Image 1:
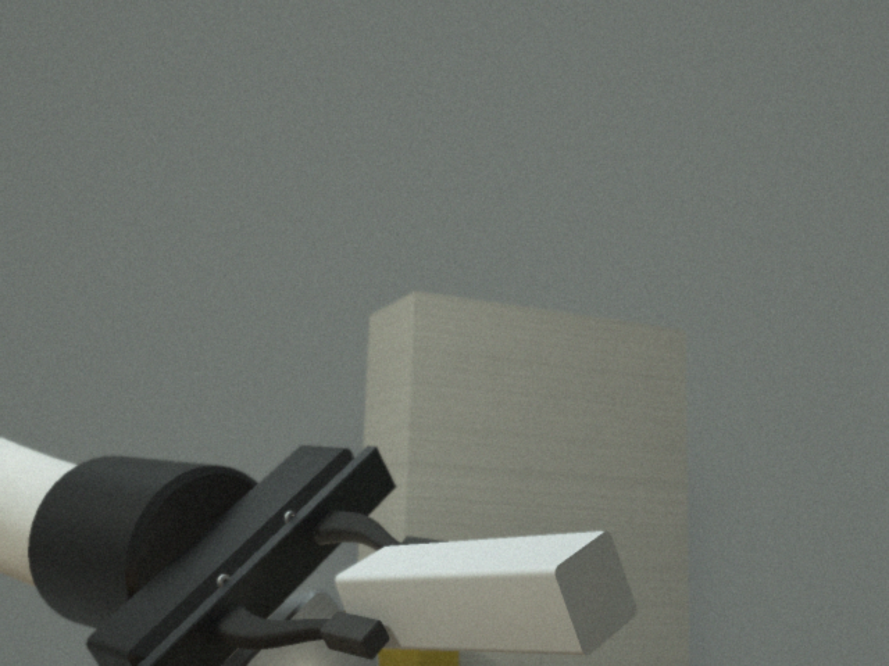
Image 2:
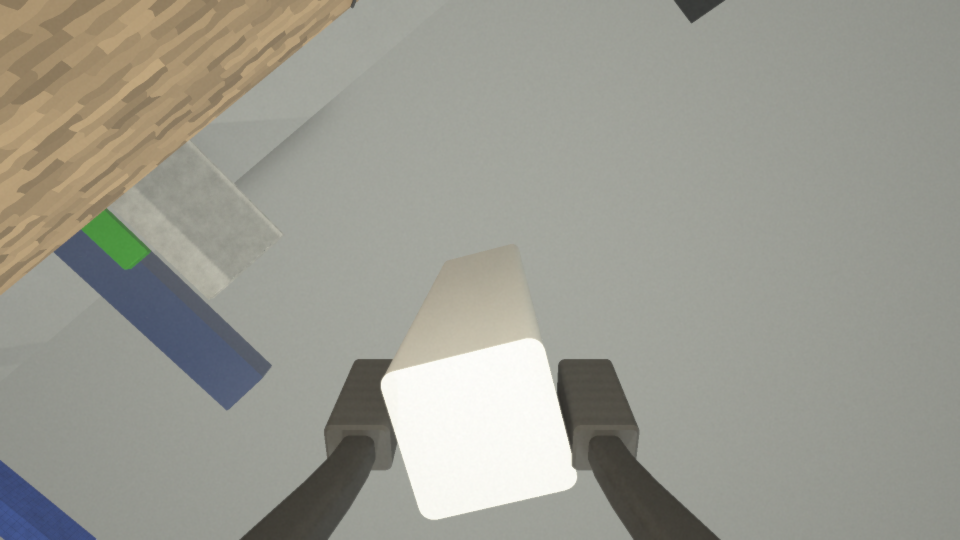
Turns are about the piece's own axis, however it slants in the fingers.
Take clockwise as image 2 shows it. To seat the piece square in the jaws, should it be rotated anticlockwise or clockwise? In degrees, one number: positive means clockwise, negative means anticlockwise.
14.8
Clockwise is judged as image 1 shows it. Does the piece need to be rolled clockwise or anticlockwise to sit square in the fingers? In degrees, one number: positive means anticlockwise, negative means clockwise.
14.8
